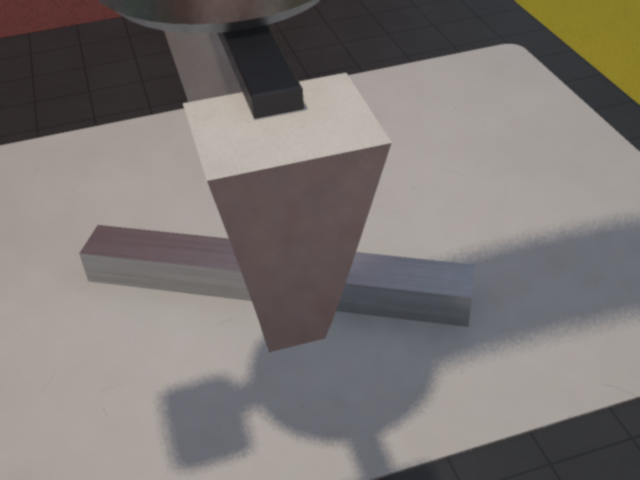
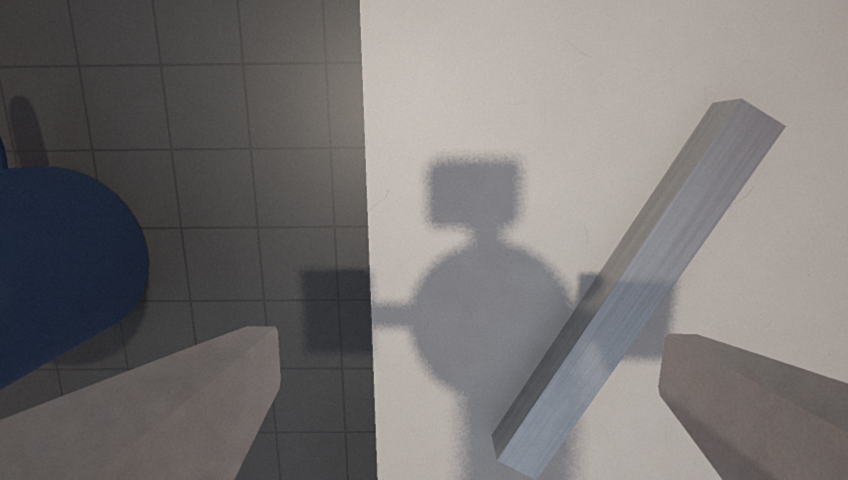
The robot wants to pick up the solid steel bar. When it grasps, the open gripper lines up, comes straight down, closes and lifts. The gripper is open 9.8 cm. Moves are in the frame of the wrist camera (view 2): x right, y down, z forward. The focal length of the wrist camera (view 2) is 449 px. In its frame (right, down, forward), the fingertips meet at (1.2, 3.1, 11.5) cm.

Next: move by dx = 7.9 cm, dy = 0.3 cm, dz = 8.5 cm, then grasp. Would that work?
No

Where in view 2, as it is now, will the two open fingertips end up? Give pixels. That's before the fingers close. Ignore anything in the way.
(517, 313) and (738, 316)

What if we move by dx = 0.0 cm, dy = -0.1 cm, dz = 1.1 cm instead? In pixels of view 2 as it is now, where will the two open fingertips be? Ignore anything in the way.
(293, 342) and (641, 348)

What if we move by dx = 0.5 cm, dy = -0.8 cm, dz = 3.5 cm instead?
(329, 305) and (621, 310)

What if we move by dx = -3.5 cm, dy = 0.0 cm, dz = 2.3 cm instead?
(189, 336) and (507, 342)

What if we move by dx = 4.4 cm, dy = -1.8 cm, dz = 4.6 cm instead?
(443, 272) and (716, 276)
